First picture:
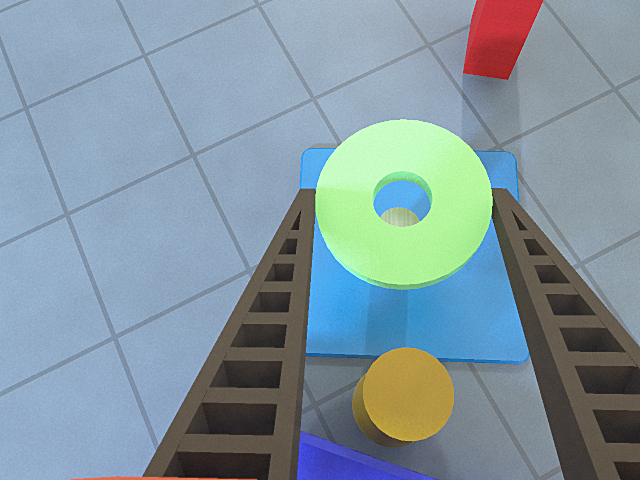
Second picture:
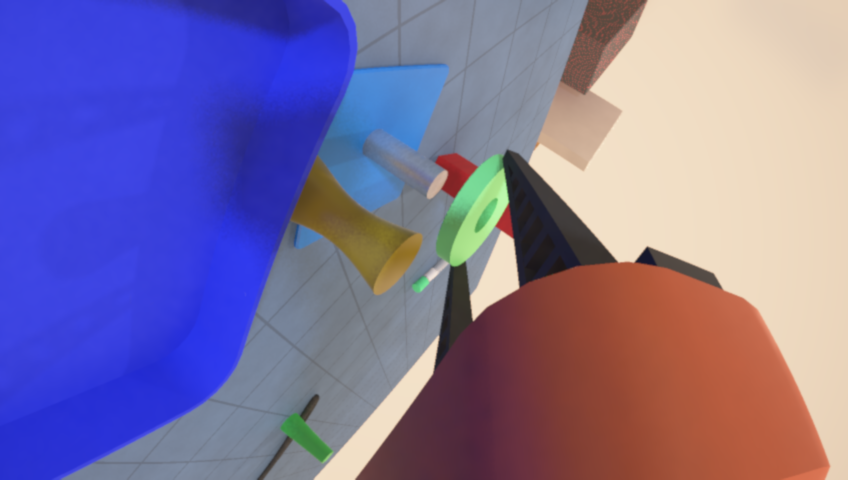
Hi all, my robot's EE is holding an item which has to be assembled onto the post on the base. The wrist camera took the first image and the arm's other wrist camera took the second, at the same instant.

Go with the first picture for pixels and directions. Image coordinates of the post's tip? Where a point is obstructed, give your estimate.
(399, 227)
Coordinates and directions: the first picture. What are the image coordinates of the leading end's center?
(401, 207)
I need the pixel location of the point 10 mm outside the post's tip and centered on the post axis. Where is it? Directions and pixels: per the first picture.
(401, 216)
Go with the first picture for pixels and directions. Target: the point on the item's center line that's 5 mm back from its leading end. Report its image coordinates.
(402, 200)
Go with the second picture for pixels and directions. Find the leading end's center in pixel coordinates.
(472, 206)
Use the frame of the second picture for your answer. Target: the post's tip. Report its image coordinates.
(437, 184)
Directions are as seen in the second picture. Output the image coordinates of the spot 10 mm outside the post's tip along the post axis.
(457, 198)
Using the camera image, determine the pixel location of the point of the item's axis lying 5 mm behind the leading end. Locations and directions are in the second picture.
(482, 213)
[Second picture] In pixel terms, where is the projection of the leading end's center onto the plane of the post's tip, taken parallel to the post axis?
(437, 183)
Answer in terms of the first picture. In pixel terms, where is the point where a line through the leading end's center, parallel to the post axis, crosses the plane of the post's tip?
(396, 227)
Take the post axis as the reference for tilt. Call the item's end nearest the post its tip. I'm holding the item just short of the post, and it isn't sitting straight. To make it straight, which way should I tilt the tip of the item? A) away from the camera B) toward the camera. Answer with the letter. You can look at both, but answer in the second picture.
B
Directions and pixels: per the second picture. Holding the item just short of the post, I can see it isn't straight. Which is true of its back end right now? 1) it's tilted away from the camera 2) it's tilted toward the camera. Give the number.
2
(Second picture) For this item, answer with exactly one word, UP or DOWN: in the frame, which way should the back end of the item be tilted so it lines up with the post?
DOWN
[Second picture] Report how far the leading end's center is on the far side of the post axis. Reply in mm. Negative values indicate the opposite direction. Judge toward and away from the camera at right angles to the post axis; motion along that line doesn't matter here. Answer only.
-0.4
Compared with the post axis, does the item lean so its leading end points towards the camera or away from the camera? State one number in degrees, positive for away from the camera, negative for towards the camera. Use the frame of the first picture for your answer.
3
